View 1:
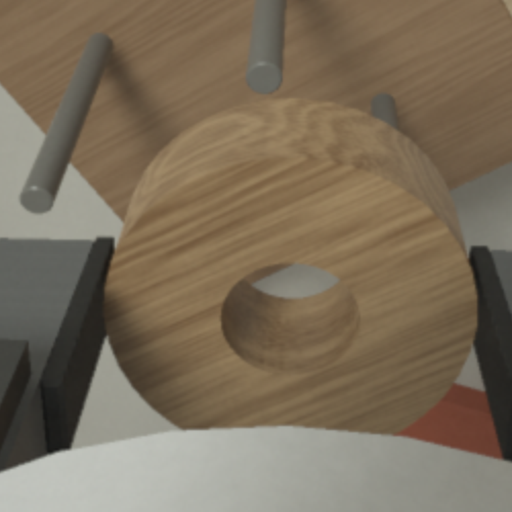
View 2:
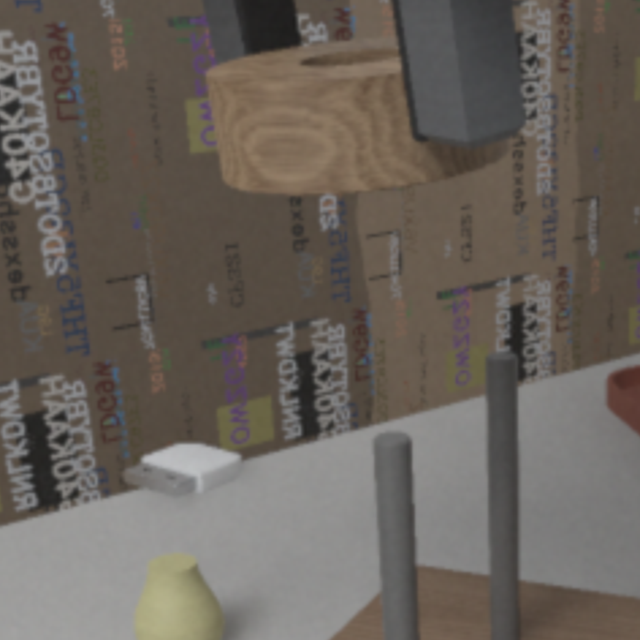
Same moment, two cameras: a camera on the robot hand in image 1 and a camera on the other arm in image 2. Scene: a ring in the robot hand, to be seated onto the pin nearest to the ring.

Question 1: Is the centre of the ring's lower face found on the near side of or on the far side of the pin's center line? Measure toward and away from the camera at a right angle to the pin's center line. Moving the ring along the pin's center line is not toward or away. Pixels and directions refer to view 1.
far side

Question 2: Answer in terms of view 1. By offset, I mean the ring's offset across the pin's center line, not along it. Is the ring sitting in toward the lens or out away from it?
out

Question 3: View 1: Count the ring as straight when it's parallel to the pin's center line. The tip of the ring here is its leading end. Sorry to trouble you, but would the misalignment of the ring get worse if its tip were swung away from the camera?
Yes

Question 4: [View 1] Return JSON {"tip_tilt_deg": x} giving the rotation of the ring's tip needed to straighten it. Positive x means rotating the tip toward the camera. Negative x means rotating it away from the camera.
{"tip_tilt_deg": 5}
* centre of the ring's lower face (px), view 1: (292, 247)
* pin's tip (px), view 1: (264, 79)
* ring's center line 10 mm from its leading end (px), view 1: (291, 292)
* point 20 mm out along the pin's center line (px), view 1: (258, 142)
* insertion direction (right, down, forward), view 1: [0.01, -0.51, 0.86]
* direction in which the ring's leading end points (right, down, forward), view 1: [0.01, -0.43, 0.90]
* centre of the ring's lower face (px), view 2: (367, 161)
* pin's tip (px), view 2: (392, 436)
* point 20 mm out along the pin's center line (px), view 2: (386, 318)
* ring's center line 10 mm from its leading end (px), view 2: (359, 94)
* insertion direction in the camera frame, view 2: [0.02, 0.91, 0.42]
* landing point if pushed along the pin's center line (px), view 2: (381, 426)
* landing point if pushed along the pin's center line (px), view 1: (296, 86)

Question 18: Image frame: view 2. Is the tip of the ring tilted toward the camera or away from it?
away

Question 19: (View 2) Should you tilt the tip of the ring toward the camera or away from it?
toward
